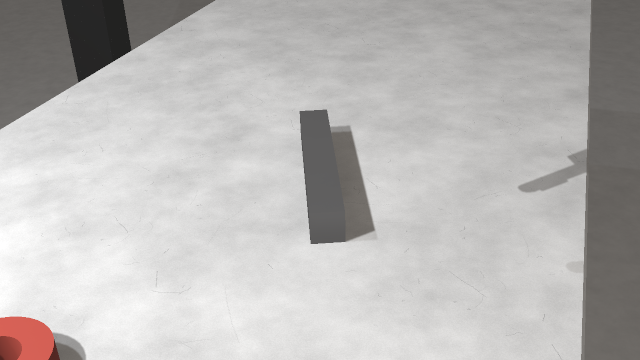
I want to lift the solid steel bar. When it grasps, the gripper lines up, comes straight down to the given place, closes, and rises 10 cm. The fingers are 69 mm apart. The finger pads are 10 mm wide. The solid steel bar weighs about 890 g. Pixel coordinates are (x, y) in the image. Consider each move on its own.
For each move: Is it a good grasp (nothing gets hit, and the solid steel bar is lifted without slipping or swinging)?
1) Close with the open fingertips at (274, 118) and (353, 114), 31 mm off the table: No.
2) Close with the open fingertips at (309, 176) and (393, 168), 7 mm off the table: No.
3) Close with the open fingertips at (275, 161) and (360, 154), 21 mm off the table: Yes.
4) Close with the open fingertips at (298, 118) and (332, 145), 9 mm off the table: No.
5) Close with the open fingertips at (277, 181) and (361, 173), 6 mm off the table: Yes.
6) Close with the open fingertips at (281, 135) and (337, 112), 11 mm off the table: No.
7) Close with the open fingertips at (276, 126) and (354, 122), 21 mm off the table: No.
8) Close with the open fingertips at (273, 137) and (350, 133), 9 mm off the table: No.
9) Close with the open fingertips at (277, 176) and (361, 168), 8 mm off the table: Yes.
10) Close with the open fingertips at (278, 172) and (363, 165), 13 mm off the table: Yes.
